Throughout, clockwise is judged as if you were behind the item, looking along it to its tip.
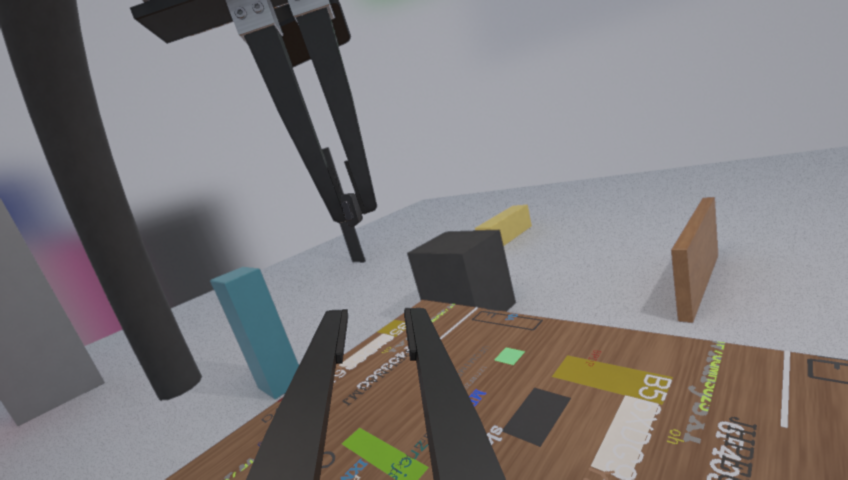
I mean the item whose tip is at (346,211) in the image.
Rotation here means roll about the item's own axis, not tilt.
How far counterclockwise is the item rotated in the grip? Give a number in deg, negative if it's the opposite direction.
4
